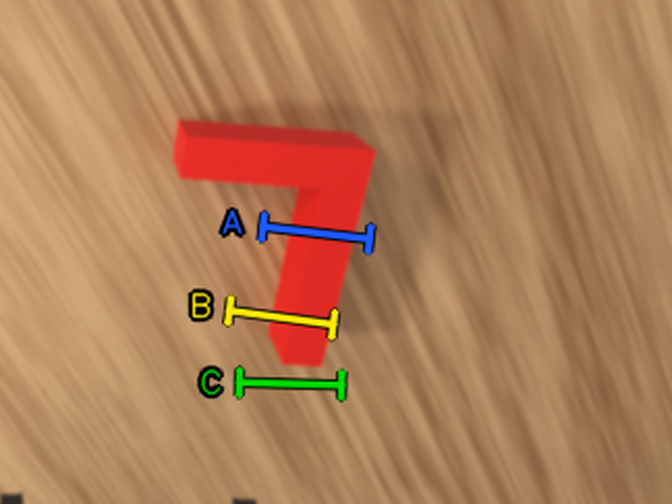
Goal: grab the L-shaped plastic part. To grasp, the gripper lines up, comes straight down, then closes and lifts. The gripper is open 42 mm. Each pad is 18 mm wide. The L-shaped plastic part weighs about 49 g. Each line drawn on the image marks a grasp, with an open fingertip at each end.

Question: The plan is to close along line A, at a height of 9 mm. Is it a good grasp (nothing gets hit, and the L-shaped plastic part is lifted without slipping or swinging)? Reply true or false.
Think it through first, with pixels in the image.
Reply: Open fingertips: (263, 226) and (369, 239)
Way in: clear.
The fingers overlap it by 16 mm from their tips.
Width at the pads: 15 mm
Once gripped, the pads press on it head-on.
Weight: about 49 g
Center of mass: (292, 216), 14 mm horizontally from the middle of where it's gripped
The pads can hold that.
Answer: true
